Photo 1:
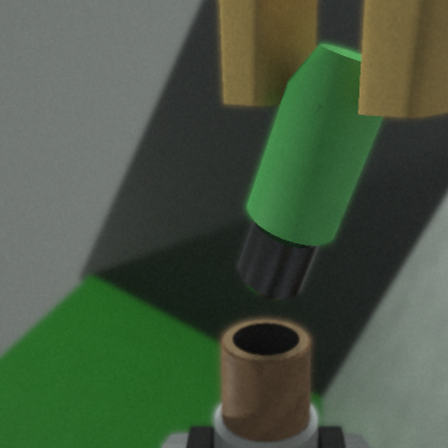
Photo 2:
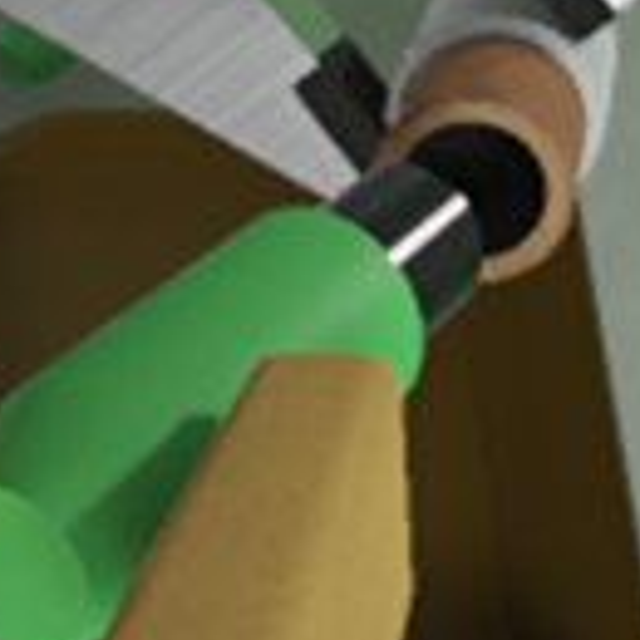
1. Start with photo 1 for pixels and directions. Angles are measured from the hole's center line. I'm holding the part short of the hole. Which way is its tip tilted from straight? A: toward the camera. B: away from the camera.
B

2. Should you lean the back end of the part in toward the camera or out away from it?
away

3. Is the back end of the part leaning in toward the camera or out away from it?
toward

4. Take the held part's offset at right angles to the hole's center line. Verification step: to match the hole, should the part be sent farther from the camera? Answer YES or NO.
YES

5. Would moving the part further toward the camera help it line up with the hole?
No

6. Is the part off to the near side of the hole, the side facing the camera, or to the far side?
near

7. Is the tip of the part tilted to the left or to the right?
The tip is tilted to the left.

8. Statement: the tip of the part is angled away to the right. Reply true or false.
false
